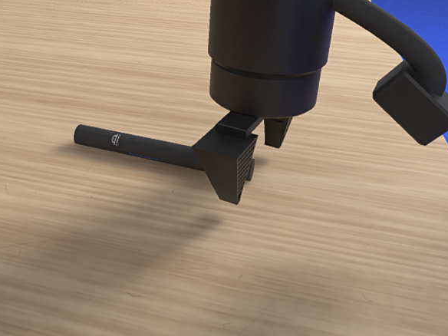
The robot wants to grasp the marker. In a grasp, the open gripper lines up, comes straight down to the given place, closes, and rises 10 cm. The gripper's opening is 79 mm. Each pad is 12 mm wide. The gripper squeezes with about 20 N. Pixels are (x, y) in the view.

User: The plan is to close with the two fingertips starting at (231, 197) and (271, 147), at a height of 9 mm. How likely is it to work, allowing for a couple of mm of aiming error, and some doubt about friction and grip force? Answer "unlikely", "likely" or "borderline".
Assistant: borderline
